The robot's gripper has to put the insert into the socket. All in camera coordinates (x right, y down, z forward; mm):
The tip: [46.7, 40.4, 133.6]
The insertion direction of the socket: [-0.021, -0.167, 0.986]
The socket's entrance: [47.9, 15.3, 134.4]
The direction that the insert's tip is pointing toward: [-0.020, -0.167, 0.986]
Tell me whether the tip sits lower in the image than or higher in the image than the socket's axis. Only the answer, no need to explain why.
Lower
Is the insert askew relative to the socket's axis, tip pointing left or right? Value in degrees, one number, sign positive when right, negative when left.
0
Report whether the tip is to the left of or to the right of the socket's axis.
Left
